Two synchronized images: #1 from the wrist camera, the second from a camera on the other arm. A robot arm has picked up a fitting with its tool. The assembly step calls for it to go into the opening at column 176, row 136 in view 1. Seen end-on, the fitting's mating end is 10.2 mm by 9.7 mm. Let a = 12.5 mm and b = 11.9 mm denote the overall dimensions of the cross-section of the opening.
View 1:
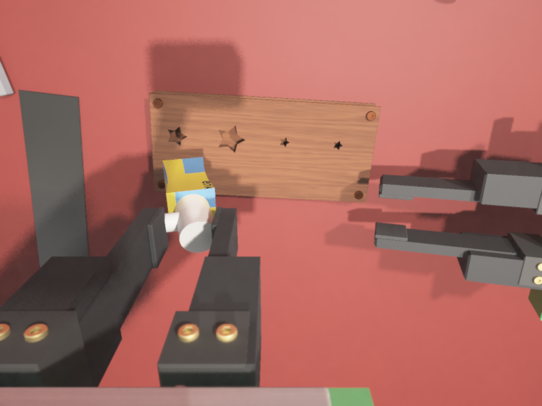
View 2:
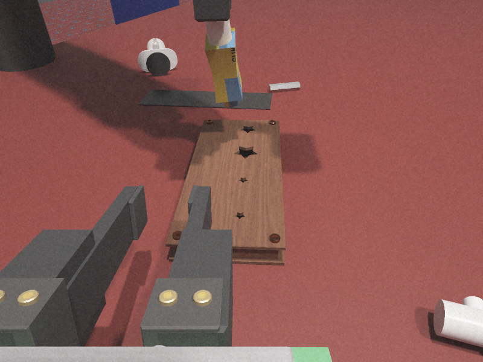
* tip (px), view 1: (182, 166)
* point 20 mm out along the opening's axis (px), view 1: (168, 144)
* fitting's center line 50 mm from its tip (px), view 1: (191, 206)
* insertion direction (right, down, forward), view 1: [0.00, -0.38, 0.93]
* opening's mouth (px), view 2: (247, 129)
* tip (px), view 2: (231, 104)
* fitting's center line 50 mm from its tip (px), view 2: (220, 42)
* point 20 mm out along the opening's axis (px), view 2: (247, 105)
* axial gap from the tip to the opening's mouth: 24.7 mm
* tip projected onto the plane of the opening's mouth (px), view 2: (232, 134)
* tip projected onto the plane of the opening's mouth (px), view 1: (190, 154)
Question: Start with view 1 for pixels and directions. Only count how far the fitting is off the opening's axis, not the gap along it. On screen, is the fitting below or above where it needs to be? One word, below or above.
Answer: below
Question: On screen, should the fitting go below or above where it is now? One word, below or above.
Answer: above
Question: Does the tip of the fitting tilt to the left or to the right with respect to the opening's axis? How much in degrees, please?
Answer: left, 16°
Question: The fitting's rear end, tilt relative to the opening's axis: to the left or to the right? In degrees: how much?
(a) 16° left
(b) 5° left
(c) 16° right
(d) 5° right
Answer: c
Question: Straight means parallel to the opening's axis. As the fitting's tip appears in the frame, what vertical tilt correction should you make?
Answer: Tip tilted down
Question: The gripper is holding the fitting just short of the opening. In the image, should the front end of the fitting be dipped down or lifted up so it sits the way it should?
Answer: down
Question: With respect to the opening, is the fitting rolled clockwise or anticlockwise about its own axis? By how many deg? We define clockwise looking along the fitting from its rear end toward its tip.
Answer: anticlockwise, 3°
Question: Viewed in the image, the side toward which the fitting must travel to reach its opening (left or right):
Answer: Left
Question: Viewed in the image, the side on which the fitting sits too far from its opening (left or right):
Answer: Right
